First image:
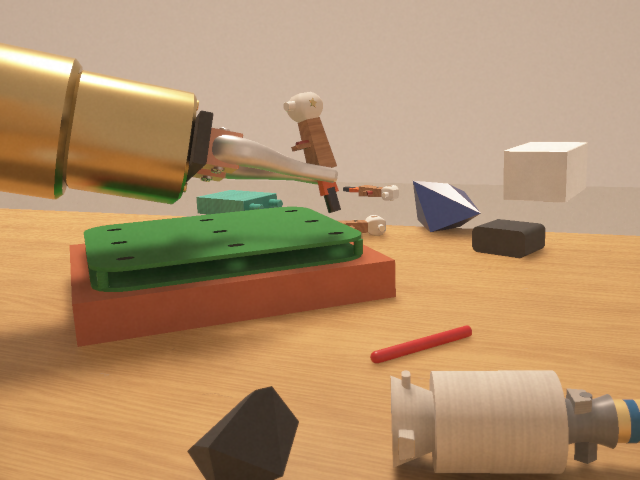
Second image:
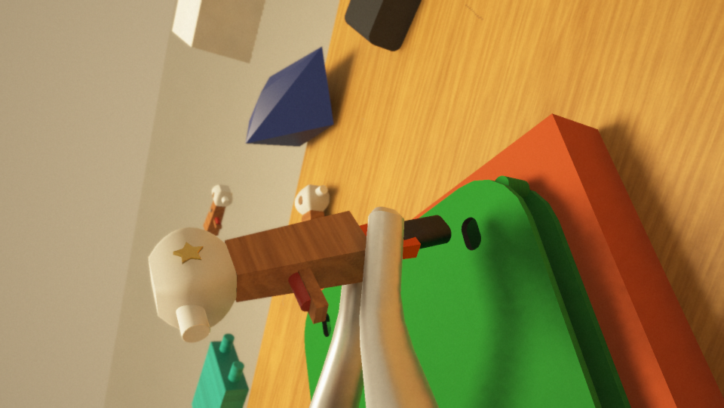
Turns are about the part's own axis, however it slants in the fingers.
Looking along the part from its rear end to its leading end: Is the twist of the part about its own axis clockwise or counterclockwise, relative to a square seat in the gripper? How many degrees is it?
counterclockwise, 23.8°

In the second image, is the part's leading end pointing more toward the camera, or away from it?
away

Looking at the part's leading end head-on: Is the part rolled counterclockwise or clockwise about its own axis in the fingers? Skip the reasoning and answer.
clockwise
